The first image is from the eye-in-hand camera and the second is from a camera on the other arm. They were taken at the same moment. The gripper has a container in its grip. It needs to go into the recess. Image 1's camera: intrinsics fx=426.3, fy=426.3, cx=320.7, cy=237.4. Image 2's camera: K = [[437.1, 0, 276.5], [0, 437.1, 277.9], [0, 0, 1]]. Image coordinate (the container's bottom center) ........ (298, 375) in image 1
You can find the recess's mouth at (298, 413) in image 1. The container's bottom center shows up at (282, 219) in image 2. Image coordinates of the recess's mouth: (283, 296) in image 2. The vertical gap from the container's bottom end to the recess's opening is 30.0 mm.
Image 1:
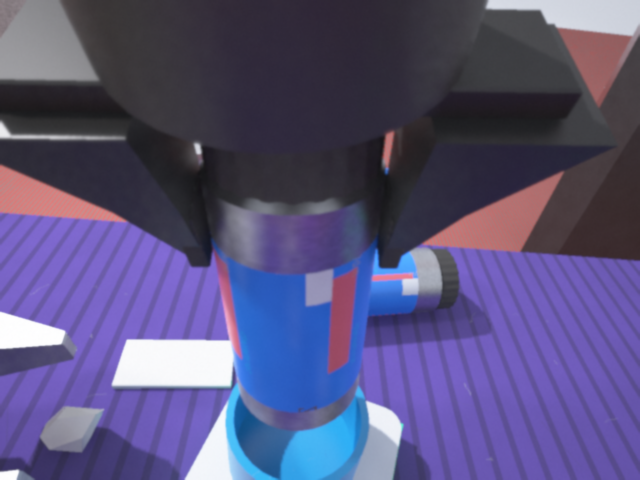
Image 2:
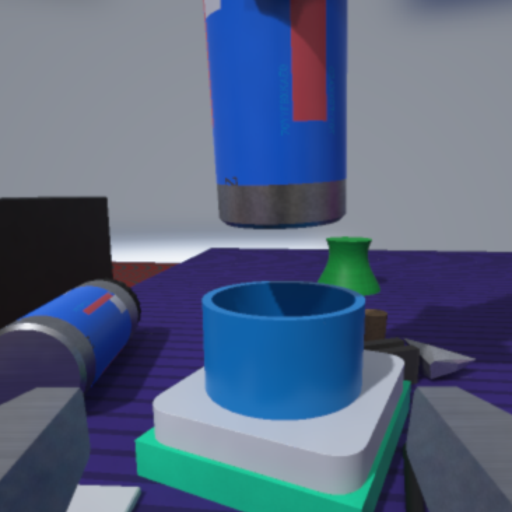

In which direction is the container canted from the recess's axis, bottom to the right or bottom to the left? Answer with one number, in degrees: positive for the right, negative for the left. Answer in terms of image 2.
2
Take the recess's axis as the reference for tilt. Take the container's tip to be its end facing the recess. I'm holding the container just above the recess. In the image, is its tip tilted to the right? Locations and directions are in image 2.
Yes
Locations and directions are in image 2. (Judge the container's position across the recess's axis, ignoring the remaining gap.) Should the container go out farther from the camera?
Yes
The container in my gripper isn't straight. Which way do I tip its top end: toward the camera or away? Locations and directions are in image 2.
Away from the camera.
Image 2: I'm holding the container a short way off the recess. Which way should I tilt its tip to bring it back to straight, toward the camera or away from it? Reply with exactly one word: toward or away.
toward
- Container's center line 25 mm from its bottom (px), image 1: (298, 334)
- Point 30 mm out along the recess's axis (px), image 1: (303, 375)
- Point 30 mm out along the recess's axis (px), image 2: (283, 219)
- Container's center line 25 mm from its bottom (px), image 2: (280, 149)
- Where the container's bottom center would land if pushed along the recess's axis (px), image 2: (282, 298)
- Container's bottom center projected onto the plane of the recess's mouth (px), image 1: (294, 412)
